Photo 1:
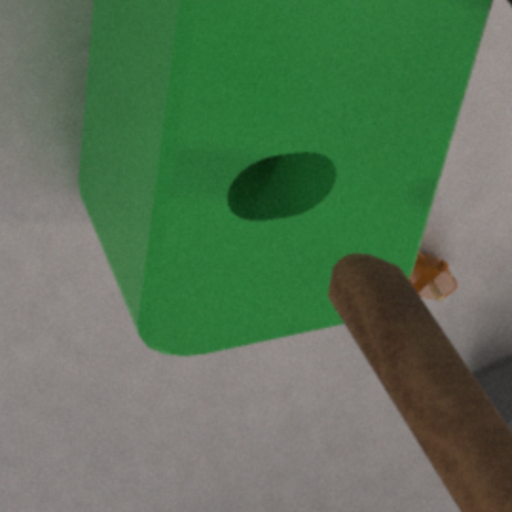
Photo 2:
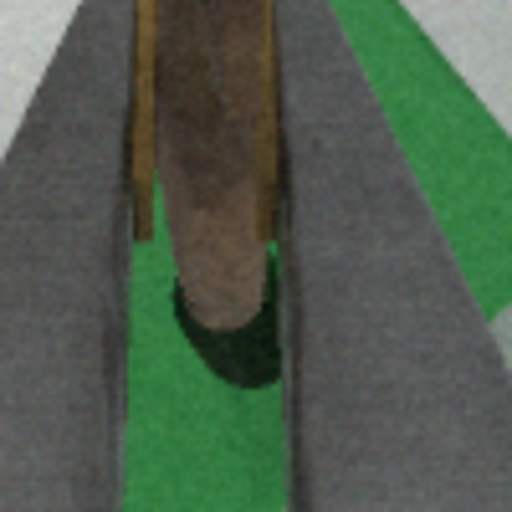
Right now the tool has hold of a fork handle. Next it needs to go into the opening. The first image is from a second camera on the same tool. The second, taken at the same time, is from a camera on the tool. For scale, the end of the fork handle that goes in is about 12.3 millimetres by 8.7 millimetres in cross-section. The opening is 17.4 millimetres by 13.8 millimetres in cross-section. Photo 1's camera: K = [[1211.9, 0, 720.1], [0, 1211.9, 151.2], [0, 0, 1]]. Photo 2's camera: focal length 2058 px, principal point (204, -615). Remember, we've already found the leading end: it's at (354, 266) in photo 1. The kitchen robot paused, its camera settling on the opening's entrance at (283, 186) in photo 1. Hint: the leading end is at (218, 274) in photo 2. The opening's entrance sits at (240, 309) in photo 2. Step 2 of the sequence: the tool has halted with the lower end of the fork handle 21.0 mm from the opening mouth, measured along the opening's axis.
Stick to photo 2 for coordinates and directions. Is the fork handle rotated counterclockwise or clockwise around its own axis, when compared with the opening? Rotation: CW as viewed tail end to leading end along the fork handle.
clockwise
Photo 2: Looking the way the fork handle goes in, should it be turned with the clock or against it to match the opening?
Against it
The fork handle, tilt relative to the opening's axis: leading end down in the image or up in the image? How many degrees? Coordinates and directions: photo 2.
down, 1.1°
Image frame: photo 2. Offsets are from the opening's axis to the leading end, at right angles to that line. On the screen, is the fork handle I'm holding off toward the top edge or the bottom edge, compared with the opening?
top
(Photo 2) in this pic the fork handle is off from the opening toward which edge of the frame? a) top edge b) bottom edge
a
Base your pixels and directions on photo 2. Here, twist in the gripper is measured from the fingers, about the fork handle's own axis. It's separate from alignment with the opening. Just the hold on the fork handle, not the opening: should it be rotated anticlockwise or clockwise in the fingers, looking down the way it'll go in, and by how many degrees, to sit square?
Clockwise, 16.2°
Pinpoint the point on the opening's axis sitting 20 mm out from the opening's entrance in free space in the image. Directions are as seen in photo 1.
(331, 273)
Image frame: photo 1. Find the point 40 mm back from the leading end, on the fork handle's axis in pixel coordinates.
(485, 467)
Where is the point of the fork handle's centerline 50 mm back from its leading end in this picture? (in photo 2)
(213, 186)
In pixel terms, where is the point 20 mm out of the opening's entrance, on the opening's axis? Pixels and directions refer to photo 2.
(246, 288)
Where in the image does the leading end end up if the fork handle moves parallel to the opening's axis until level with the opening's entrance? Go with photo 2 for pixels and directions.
(214, 298)
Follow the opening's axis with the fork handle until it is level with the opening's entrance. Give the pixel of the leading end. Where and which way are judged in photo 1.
(302, 176)
